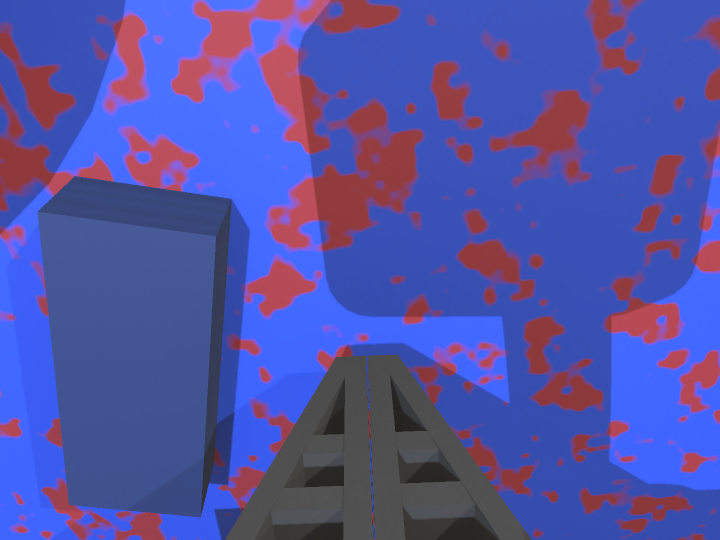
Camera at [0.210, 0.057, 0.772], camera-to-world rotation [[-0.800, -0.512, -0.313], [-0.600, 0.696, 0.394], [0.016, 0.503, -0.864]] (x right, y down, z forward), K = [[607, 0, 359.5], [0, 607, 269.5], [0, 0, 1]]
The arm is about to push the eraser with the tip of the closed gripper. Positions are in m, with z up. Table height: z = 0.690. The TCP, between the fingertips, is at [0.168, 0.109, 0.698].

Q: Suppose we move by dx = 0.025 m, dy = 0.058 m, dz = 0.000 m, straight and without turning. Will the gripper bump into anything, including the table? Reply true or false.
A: true

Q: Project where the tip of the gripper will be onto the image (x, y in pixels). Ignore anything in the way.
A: [72, 523]
